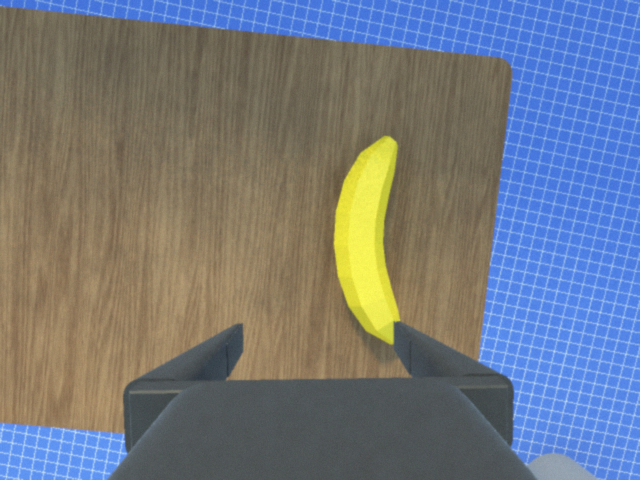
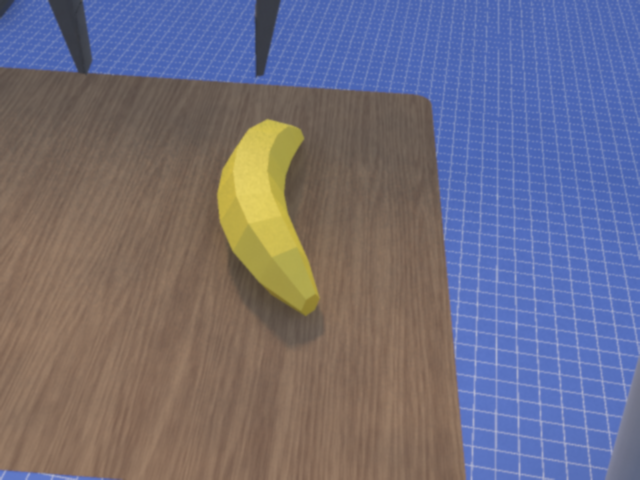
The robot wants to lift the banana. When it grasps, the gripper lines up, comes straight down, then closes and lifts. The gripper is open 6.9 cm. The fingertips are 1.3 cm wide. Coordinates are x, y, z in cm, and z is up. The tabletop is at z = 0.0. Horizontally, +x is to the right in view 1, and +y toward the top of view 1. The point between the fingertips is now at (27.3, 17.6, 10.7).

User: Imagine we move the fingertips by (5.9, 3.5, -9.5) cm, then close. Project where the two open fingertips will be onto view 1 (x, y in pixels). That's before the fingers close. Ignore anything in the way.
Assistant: (351, 246) and (446, 245)

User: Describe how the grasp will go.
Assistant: A finger hits the banana on the way in.

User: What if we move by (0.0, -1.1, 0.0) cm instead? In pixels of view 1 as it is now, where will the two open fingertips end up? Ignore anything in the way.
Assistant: (243, 361) and (393, 359)

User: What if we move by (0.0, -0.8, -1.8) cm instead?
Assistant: (251, 340) and (385, 338)
